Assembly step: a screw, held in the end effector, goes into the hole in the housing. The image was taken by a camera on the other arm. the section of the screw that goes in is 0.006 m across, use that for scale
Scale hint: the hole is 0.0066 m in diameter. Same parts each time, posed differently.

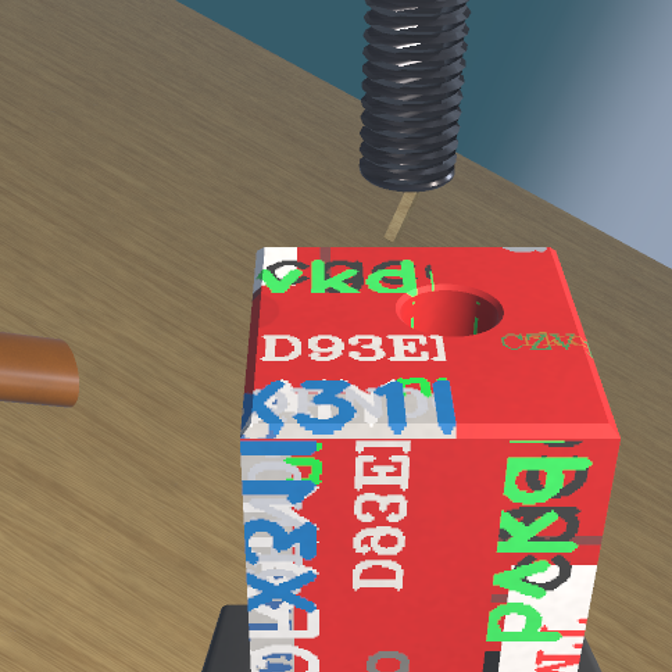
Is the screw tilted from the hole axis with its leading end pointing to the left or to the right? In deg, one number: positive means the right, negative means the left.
-1
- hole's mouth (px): [449, 309]

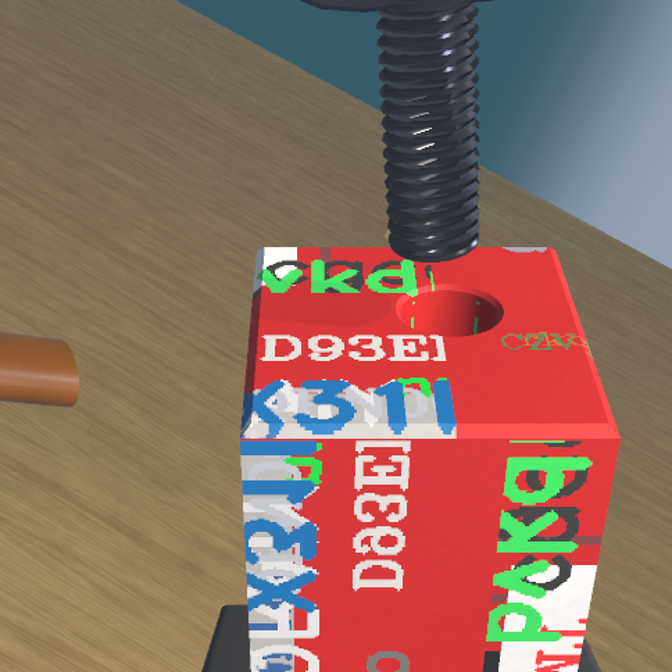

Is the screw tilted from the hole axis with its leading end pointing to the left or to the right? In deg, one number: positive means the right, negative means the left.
5
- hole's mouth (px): [449, 309]

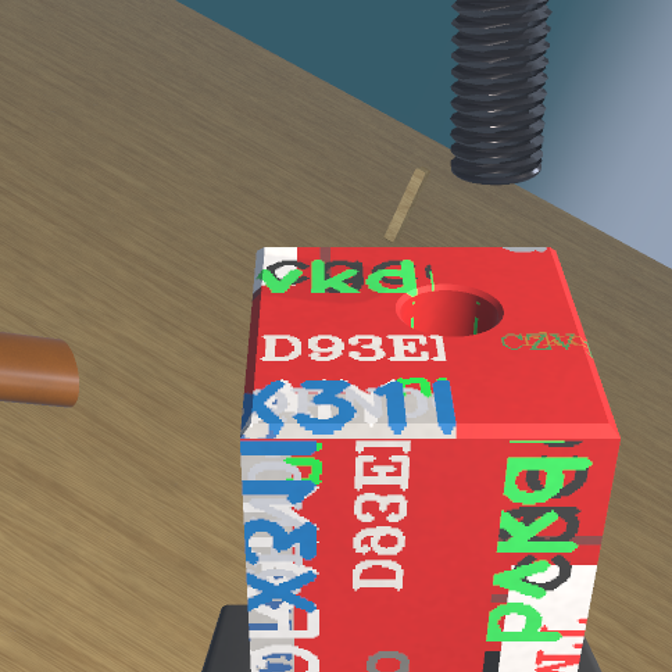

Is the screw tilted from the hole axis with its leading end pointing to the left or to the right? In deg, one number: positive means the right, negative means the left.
3
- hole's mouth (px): [449, 309]

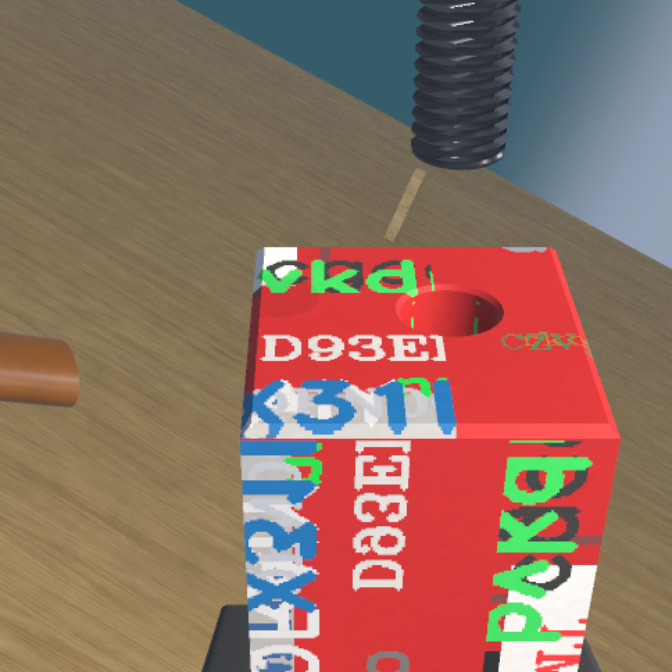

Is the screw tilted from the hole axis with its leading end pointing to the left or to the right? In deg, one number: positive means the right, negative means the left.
0
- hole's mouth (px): [449, 309]

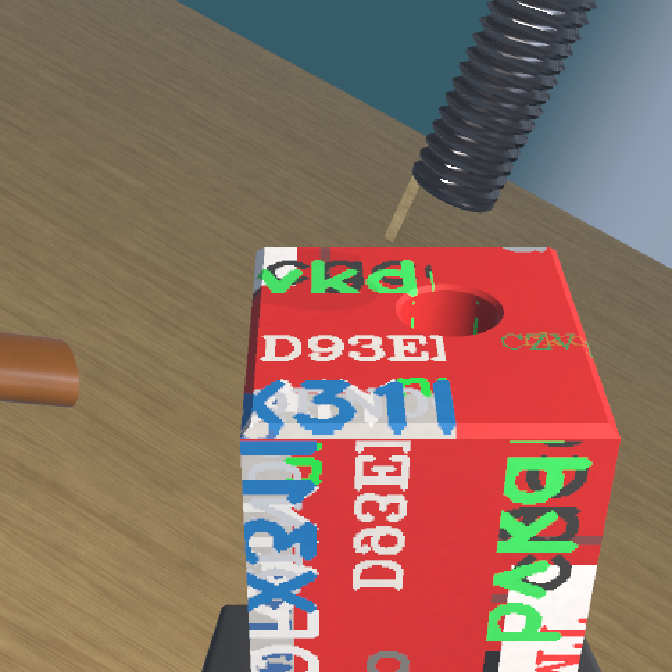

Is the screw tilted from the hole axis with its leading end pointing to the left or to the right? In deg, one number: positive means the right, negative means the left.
-21
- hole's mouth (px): [449, 309]

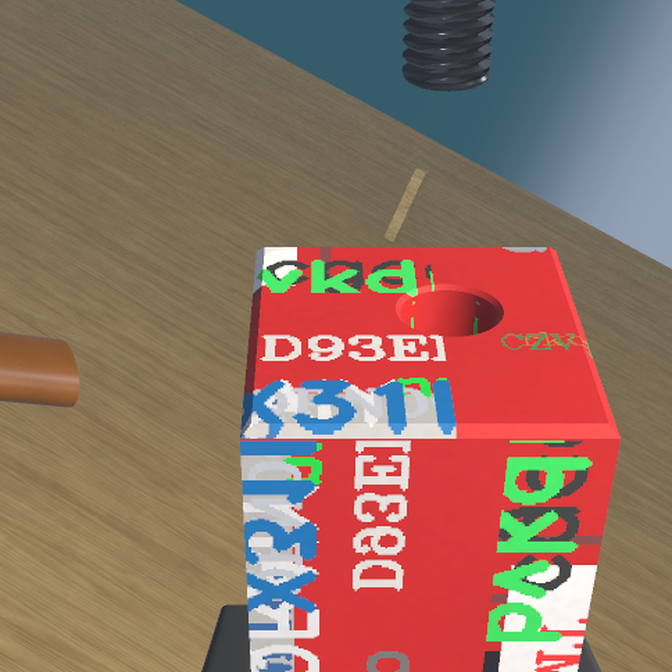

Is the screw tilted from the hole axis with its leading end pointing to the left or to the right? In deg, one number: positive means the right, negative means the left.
0
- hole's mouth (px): [449, 309]

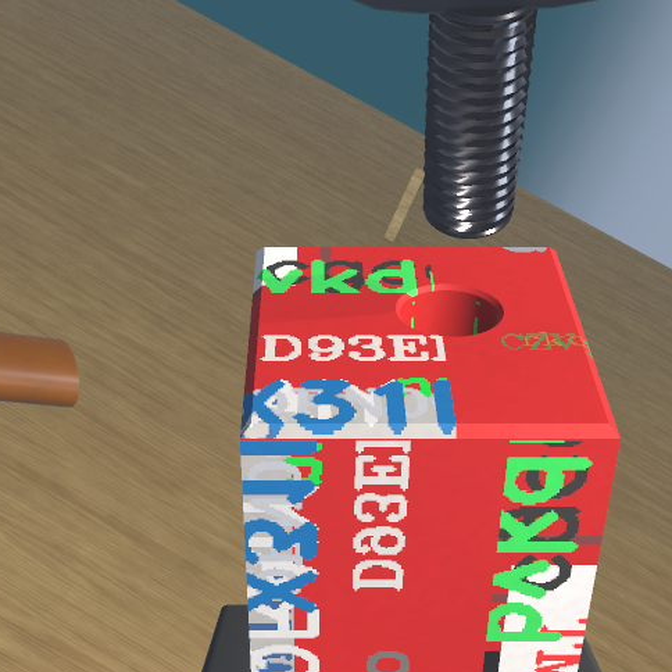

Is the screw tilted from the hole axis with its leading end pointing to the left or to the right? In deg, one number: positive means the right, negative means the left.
0
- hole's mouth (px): [449, 309]

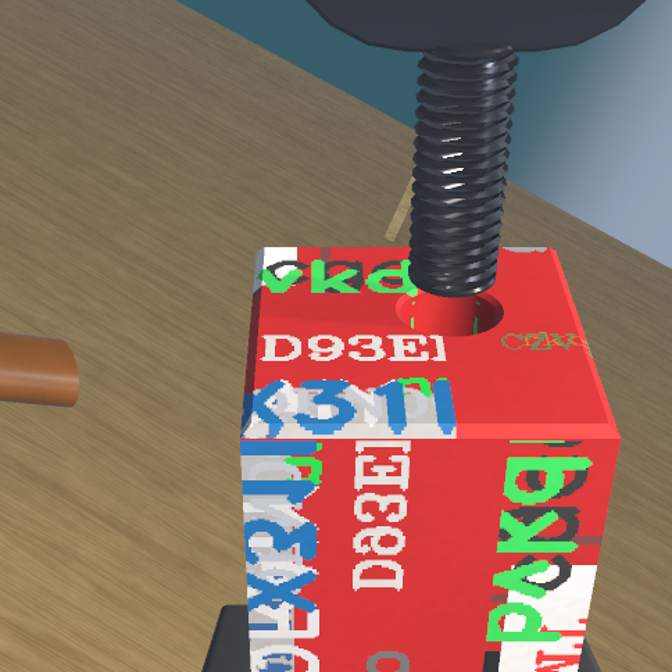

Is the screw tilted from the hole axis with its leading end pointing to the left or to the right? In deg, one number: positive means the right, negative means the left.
0
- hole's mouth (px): [449, 309]
